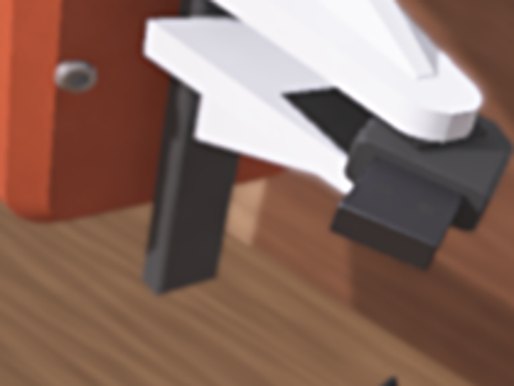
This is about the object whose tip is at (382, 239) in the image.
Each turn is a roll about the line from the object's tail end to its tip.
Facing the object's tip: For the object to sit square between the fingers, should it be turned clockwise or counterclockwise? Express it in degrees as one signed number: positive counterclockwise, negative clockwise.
+5
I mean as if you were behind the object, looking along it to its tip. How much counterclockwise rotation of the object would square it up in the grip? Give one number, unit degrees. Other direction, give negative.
-5
